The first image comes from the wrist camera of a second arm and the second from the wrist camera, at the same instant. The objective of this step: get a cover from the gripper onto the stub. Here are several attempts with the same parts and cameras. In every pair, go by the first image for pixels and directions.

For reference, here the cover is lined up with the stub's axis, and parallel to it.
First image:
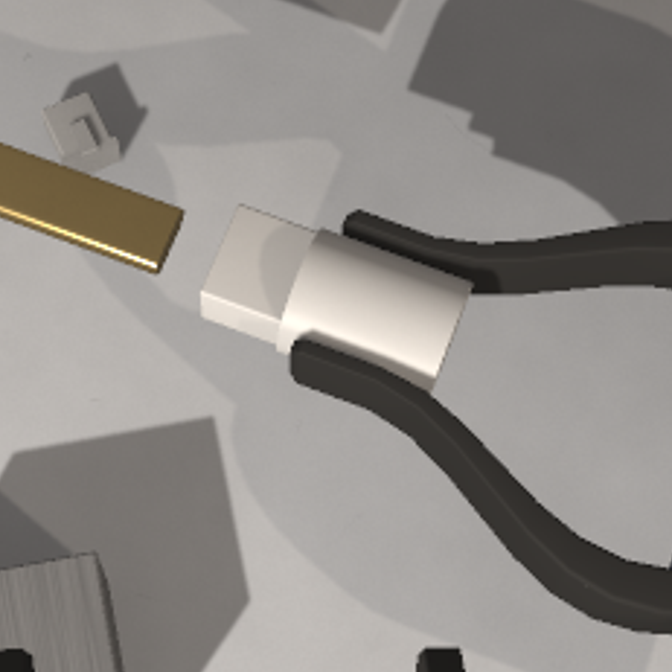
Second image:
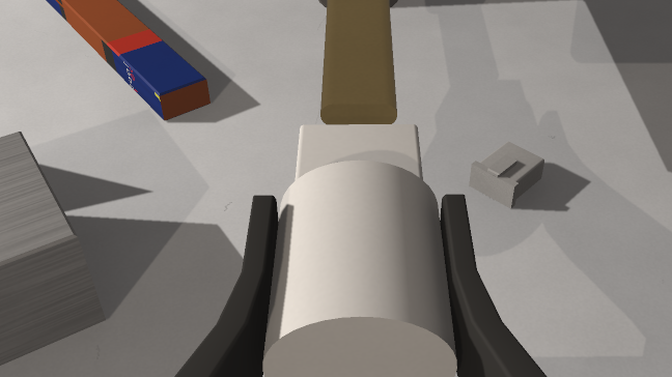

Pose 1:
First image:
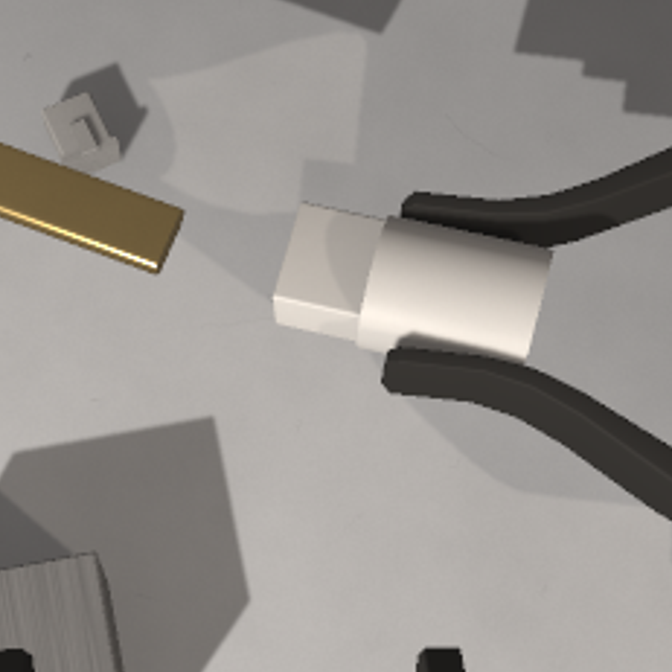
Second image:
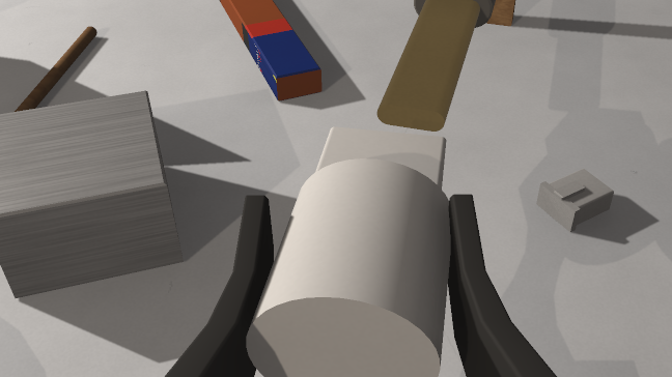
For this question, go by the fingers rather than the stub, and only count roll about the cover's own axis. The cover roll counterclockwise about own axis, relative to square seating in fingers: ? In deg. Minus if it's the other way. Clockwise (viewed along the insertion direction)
-1
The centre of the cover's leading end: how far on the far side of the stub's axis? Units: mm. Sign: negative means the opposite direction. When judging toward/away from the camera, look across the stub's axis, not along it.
-7.1
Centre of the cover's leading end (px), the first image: (287, 262)
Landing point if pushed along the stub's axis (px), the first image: (169, 219)
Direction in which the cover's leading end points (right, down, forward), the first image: [-0.96, -0.25, 0.12]

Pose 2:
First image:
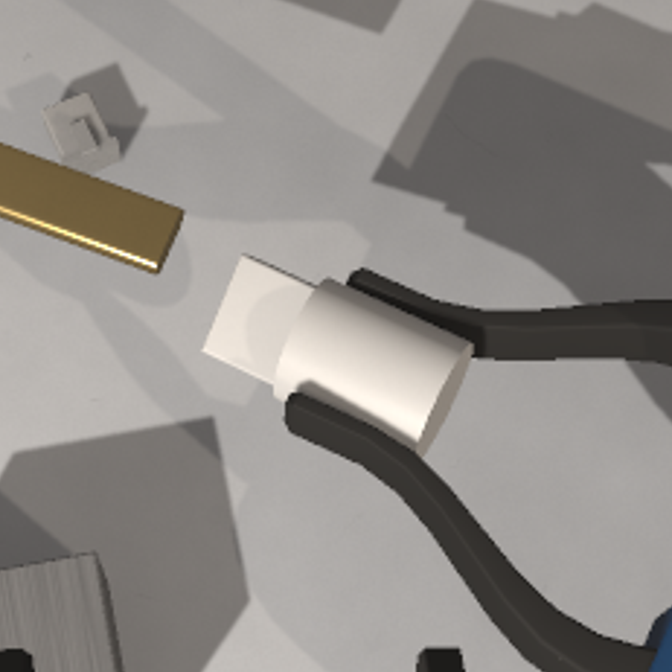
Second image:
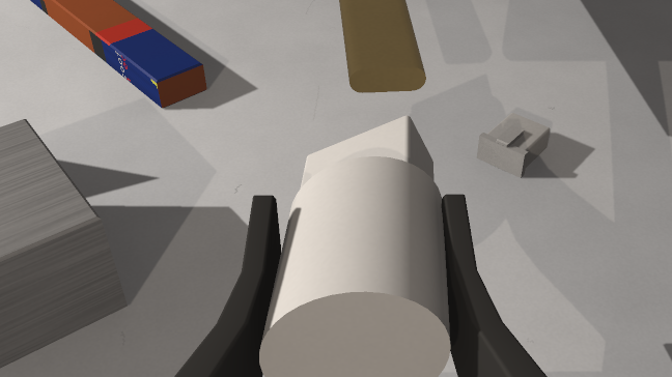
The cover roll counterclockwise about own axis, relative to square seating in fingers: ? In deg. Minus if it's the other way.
26
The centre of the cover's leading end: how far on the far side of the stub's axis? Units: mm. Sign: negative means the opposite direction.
5.0
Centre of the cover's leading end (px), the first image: (229, 304)
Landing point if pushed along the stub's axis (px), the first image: (163, 280)
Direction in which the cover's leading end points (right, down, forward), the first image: [-0.87, -0.46, 0.19]

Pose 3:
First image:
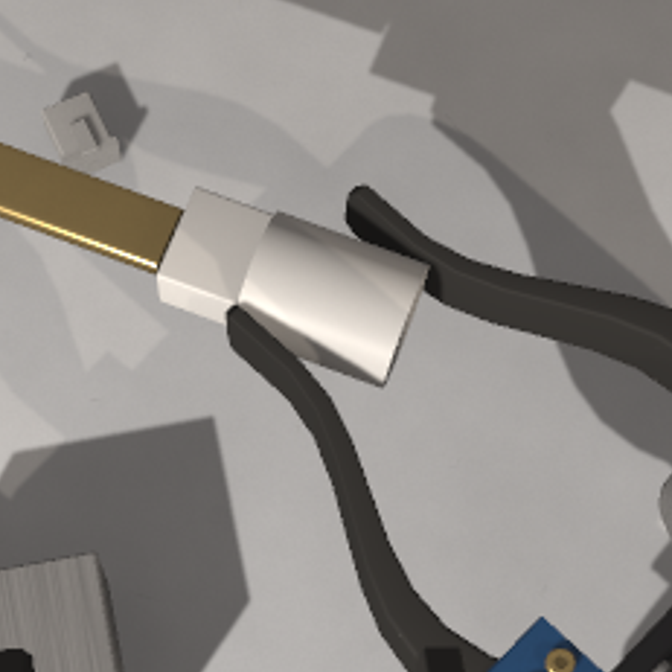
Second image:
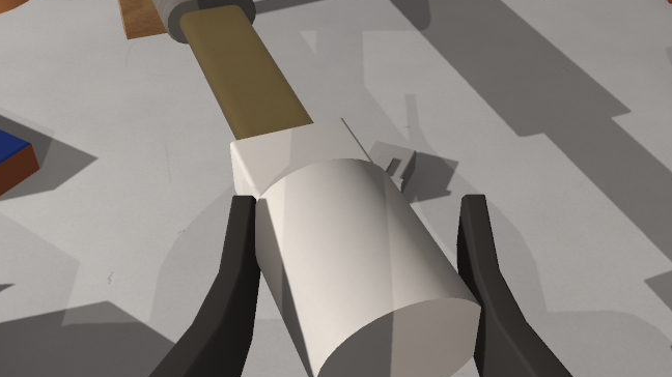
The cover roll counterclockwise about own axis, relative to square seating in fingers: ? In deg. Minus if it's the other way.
-1
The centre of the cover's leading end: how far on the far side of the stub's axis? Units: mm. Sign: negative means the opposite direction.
-0.4
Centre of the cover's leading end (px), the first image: (177, 243)
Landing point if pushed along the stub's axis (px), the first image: (170, 241)
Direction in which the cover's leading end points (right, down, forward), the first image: [-0.93, -0.36, 0.07]
